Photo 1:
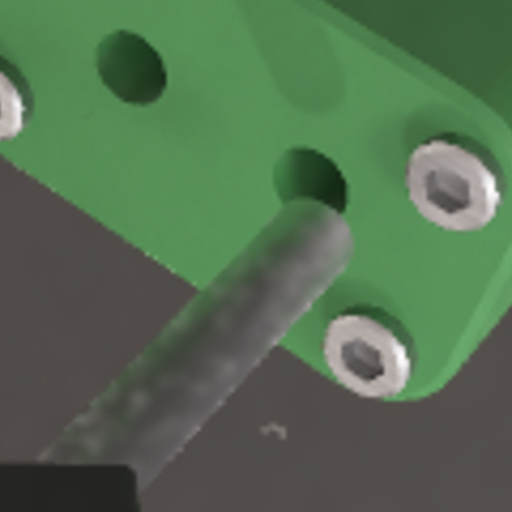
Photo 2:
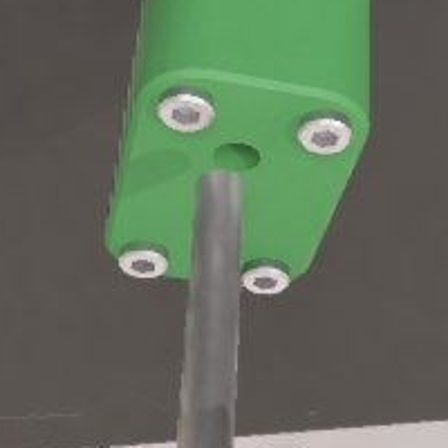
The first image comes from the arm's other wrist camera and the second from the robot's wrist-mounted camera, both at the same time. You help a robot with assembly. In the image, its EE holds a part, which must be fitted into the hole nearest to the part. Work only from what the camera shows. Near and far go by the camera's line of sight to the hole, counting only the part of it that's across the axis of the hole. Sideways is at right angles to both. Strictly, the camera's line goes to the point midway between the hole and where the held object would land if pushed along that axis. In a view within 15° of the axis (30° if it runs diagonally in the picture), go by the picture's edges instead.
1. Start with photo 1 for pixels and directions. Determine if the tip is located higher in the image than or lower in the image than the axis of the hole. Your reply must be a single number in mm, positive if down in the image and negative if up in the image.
2.6
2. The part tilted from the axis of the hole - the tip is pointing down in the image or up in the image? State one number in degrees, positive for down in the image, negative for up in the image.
-1
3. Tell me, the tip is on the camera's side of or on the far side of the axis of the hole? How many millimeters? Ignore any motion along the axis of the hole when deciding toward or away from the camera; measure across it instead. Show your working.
Photo 1: tip at [315, 235], hole at [309, 184]
Photo 2: tip at [220, 183], hole at [236, 157]
Let g be the gap along the axis, d the offset away from photo 1's camera, and s the offset downward in photo 1
s ≈ 2.6 mm
In photo 1 it looks 2.0 mm out along the axis: 0.65 g + 0.76 d - 0.01 s = 2.0
In photo 2 it looks -1.5 mm across the axis (right is positive): 0.92 d + 0.4 s = -1.5
Solving: g = 6.3 mm, d = -2.8 mm
Answer: 2.8 mm to the camera's side
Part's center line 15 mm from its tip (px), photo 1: [197, 360]
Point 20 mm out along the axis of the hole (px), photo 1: [156, 335]
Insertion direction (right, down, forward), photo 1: [0.56, -0.39, 0.73]
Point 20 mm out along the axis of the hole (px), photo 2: [223, 306]
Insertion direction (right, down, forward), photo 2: [-0.03, -0.74, 0.68]
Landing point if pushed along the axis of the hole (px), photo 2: [224, 138]
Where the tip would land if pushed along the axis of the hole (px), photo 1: [360, 189]
